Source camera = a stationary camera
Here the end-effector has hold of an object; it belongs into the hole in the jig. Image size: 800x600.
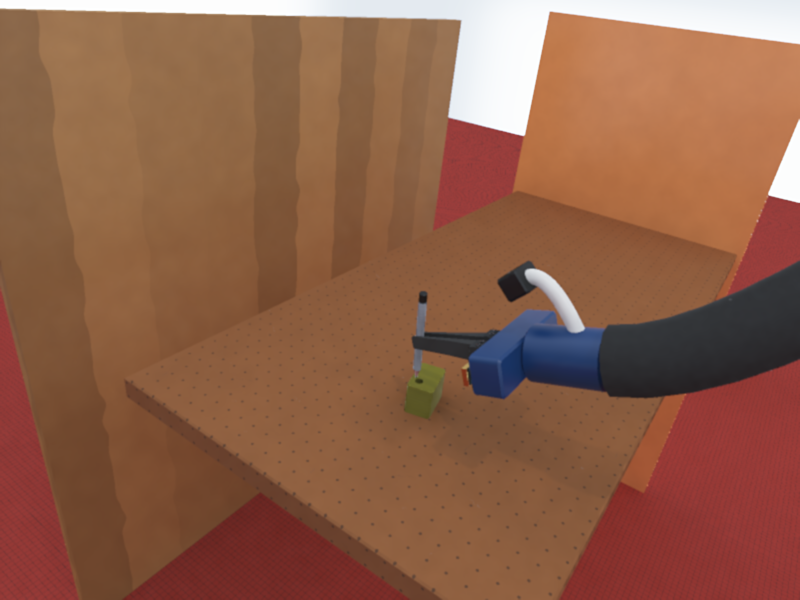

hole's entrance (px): [419, 381]
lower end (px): [416, 378]
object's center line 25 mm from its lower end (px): [417, 360]
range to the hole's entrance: 66.7 cm
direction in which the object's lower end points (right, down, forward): [-0.05, 0.84, 0.55]
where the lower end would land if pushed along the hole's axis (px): [416, 378]
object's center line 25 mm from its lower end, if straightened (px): [418, 359]
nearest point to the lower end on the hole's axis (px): [419, 380]
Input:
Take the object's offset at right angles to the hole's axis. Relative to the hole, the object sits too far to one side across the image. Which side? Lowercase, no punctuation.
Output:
left
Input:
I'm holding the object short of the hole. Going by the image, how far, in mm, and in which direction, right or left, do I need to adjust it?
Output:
3.8 mm, right
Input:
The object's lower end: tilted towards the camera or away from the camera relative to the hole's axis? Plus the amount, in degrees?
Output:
5° away
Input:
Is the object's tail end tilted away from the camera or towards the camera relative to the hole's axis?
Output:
towards
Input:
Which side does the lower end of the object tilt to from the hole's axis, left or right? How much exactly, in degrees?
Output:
2° right
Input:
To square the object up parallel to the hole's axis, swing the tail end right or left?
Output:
right
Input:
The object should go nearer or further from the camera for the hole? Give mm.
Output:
Nearer, 3.5 mm.
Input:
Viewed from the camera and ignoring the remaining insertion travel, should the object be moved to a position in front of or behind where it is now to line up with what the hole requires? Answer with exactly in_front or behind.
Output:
in_front
